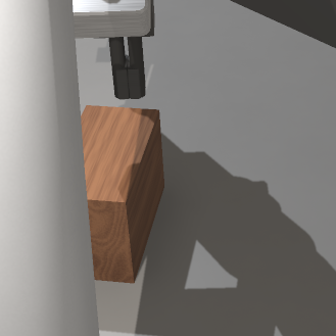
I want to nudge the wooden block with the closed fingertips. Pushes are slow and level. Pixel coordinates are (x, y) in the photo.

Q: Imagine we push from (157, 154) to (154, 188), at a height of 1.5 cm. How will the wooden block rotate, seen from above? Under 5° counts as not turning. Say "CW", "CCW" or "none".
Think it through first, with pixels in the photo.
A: In the photo, it goes mostly down.
The center of mass is at (109, 190). Projected to the push's height, it's at (111, 212).
The push's line passes right of the center of mass.
Pushing down, right of the center of mass, turns it clockwise.
Answer: CW
